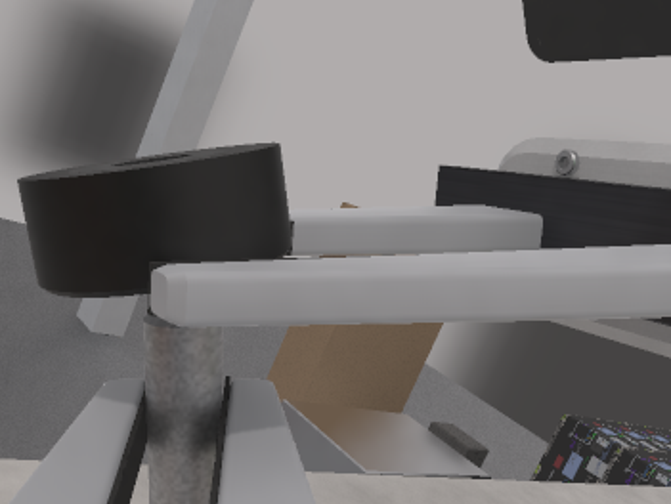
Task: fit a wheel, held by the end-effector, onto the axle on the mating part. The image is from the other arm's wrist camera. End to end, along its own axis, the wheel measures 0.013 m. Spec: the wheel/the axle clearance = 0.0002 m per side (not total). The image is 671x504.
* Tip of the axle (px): (182, 318)

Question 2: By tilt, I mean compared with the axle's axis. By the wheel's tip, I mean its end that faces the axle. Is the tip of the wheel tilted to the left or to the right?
The tip is tilted to the right.

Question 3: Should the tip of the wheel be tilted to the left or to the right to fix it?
The tip should be tilted to the left.
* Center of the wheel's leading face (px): (168, 266)
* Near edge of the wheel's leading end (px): (167, 292)
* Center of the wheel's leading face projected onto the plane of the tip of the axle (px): (169, 316)
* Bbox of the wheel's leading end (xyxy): [40, 240, 292, 299]
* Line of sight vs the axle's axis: 76°

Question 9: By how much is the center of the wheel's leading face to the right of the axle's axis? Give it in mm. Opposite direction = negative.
-1.6

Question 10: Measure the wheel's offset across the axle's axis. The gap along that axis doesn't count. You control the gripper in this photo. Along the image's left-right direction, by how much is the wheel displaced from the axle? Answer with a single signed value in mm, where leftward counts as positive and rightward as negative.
+1.6 mm
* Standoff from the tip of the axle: 6.3 mm
